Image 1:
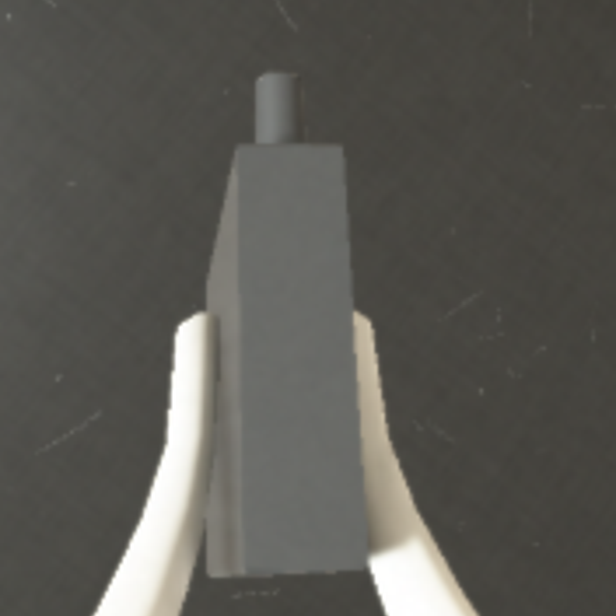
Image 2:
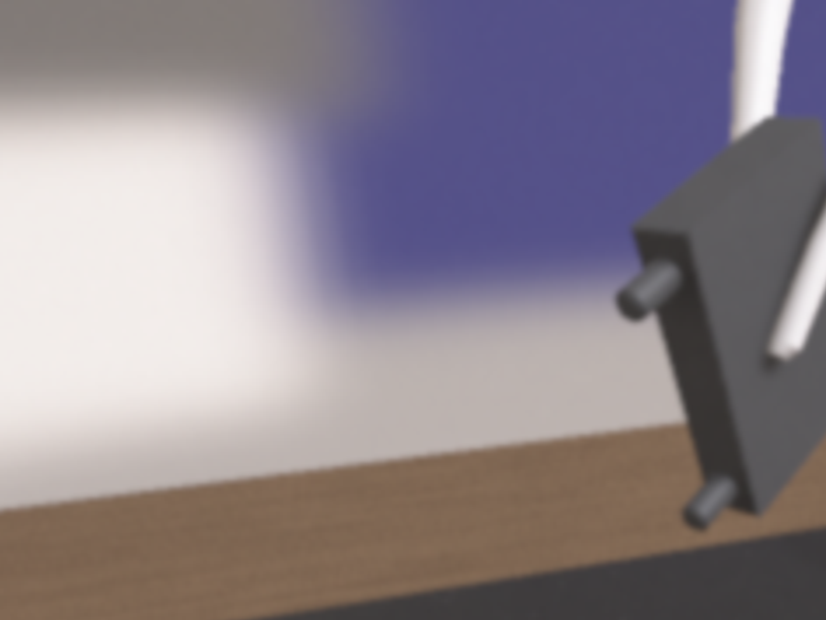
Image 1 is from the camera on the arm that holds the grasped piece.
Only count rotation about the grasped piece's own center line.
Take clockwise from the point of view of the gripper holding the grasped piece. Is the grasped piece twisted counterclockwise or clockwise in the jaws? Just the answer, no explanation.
Clockwise
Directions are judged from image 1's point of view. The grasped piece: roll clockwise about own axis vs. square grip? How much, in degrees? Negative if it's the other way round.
7
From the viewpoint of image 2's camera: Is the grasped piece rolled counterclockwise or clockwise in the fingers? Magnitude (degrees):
Counterclockwise, 7 deg
